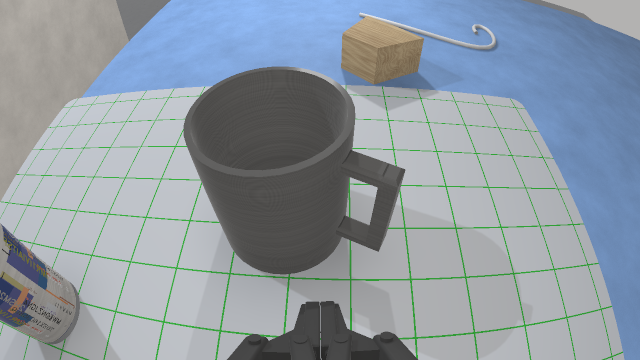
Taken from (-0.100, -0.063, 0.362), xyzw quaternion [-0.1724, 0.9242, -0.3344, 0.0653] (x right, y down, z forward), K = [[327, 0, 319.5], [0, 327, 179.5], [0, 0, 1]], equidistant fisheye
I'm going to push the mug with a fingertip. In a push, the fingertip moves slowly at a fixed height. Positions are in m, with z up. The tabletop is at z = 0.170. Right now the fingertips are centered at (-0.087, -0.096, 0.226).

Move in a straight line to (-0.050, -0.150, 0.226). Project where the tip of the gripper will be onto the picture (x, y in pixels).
(291, 200)

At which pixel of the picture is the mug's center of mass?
(287, 185)

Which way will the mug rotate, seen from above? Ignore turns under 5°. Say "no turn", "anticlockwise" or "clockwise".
no turn
